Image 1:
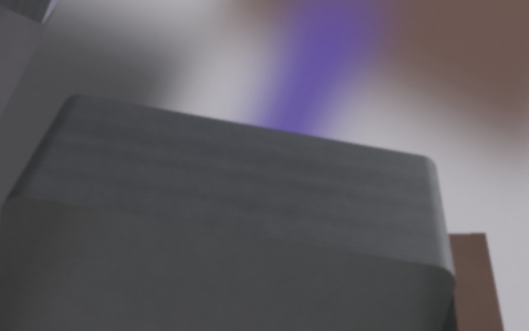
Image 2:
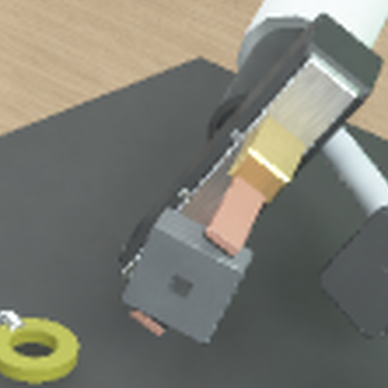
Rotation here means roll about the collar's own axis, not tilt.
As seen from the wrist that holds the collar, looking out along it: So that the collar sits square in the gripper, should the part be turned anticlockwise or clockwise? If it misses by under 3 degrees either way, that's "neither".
Anticlockwise
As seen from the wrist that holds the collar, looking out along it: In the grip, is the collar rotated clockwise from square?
Yes
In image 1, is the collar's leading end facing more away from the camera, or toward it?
Away
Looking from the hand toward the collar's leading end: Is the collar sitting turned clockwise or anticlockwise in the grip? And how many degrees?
14 degrees clockwise
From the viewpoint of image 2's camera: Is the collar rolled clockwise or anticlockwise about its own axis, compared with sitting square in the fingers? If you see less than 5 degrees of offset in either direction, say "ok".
Anticlockwise
